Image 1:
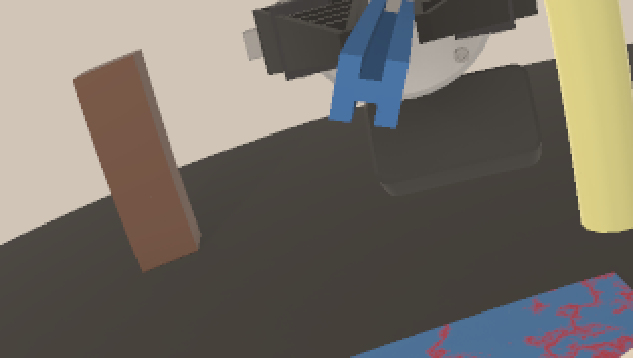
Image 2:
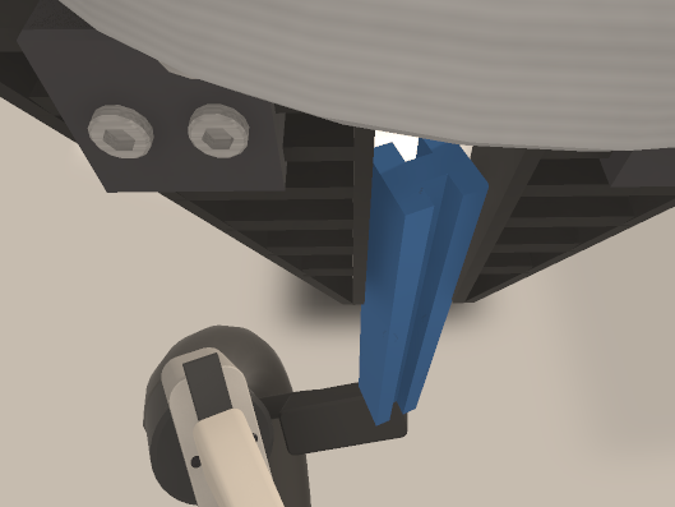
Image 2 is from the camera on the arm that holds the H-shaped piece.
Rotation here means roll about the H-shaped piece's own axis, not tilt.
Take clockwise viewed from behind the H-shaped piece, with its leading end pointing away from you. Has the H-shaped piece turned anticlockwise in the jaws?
Yes

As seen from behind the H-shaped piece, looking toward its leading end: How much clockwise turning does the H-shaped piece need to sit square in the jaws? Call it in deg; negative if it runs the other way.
+22

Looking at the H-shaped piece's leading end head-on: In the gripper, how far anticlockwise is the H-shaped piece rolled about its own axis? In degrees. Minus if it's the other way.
-22

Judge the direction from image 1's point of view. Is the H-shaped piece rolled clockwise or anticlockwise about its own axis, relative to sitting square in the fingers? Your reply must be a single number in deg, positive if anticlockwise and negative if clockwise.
-22
